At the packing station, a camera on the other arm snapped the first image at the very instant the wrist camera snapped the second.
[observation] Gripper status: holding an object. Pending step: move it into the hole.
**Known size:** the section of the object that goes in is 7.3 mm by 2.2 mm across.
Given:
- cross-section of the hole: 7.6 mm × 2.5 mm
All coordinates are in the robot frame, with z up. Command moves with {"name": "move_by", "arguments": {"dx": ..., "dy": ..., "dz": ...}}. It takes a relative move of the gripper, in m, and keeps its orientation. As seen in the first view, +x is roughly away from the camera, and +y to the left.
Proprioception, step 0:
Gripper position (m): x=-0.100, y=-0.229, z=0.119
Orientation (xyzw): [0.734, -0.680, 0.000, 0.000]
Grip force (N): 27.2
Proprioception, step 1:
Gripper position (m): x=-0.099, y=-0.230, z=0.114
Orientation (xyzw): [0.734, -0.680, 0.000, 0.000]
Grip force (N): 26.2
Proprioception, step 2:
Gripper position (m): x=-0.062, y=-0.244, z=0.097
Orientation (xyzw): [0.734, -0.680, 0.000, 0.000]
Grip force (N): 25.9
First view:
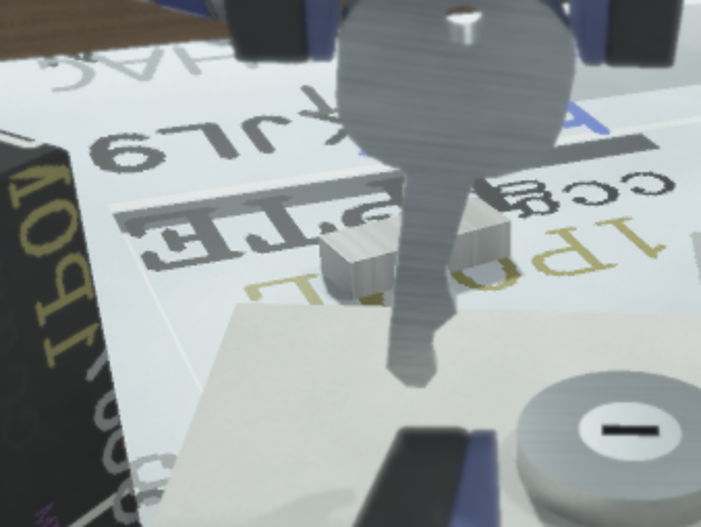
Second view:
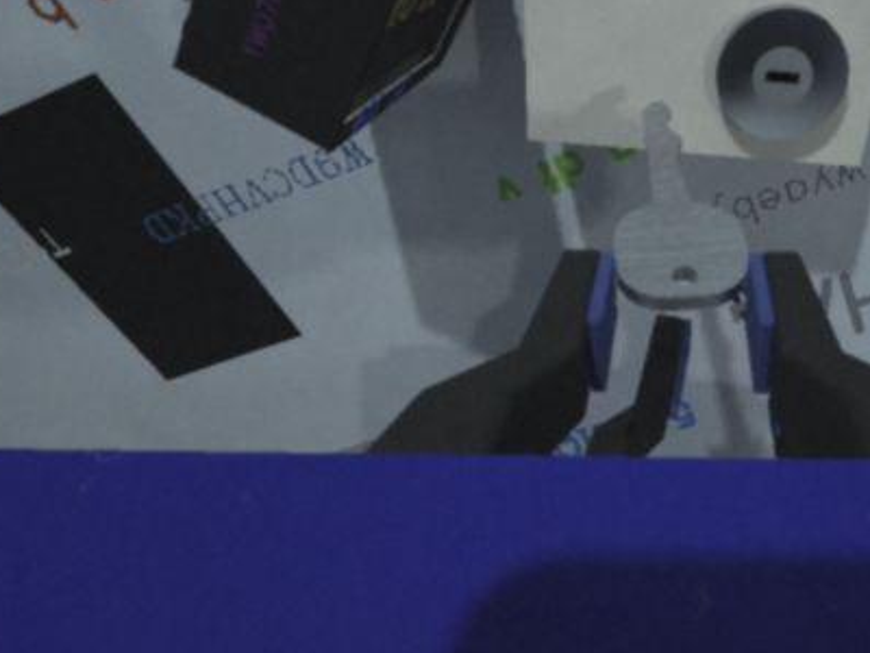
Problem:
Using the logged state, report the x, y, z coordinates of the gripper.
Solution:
x=-0.062, y=-0.244, z=0.097
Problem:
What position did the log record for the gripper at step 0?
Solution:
x=-0.100, y=-0.229, z=0.119
